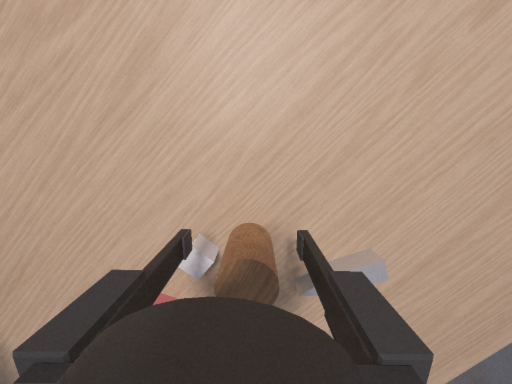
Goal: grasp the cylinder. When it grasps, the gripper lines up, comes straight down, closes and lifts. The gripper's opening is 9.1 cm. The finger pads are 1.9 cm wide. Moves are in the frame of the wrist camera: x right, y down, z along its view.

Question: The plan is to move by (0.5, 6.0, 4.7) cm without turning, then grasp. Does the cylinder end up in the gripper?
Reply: No
